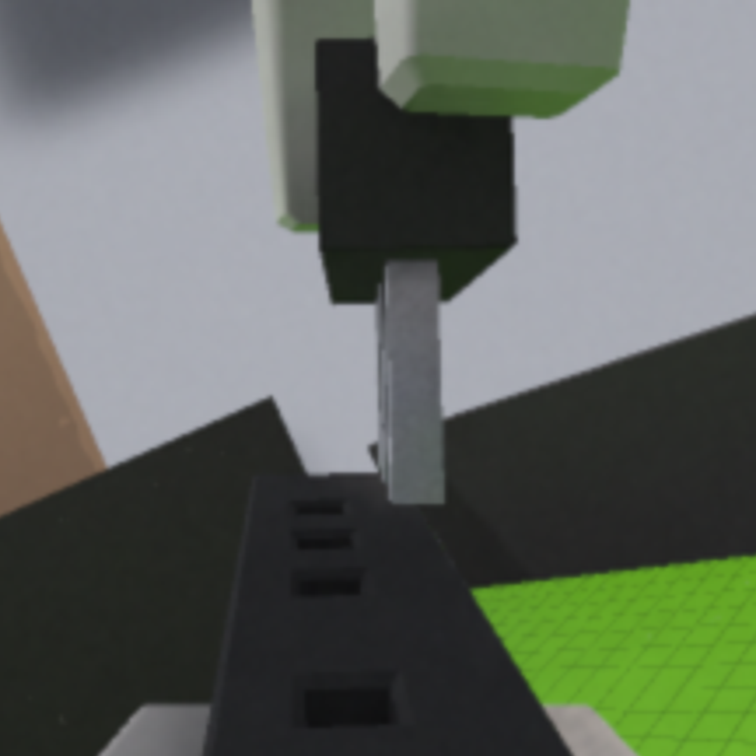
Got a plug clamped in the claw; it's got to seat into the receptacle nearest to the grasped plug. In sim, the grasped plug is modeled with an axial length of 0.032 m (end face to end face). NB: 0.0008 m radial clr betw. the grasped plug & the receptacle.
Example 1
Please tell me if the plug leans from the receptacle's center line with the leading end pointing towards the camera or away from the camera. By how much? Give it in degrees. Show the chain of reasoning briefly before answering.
If it were straight, the plug would be seen about 77° from end-on
It's seen about 84° from end-on
Its back end leans 84 - 77 = 7° away from the camera, so its leading end points towards the camera
Final answer: towards, 7°
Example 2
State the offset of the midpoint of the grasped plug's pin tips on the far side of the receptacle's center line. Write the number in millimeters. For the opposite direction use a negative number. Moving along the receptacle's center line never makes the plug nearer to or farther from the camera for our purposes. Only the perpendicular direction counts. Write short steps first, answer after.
Leading end at (405, 481), receptacle at (324, 538)
Gap along the axis ≈ 6.9 mm
Pushed straight in, it lands at (406, 561)
Its miss has a component of 22.7 px towards the camera
Scale that way ≈ 3.33 px/mm
Offset = 22.7 / 3.33 = 6.8 mm
Final answer: -6.8
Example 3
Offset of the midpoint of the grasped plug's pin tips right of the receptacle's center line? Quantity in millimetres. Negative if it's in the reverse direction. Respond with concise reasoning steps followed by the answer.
Leading end at (405, 481), receptacle at (324, 538)
Gap along the axis ≈ 6.9 mm
Pushed straight in, it lands at (406, 561)
Its miss has a component of 80.7 px right
Scale that way ≈ 11.12 px/mm
Offset = 80.7 / 11.12 = 7.3 mm
Final answer: 7.3
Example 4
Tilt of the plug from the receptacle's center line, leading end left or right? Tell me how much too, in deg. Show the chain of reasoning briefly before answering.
Leading end at (405, 481)
30 mm back along its center line: (397, 137)
If it were straight, that would be at (403, 128)
The difference has a component of 4.0 px left
At about 11.62 px/mm, that's 4.0 / 11.62 = 0.3 mm
Its back end leans asin(0.3 / 30) = 1° that way, so its leading end points right
Final answer: right, 1°
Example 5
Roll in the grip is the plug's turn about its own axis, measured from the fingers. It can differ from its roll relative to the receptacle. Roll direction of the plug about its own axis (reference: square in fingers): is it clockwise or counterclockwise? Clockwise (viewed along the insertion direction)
clockwise
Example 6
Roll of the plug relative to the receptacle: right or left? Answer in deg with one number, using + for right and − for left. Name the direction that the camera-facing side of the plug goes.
-4
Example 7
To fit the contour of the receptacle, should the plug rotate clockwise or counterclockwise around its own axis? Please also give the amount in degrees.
counterclockwise, 4°
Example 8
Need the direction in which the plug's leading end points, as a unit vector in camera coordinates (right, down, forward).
[0.02, 1.00, -0.07]
